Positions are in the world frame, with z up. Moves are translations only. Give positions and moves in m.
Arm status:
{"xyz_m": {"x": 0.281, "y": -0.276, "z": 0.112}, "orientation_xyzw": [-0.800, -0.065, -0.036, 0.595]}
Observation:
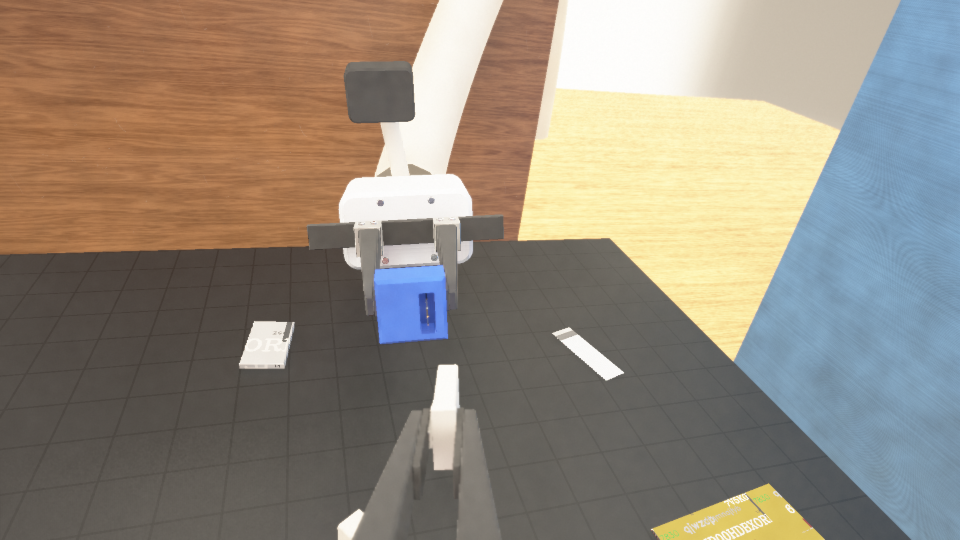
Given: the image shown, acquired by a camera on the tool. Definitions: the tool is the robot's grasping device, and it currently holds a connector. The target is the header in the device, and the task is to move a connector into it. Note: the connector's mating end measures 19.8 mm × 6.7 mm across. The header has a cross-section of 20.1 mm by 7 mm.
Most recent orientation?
[-0.800, -0.065, -0.036, 0.595]
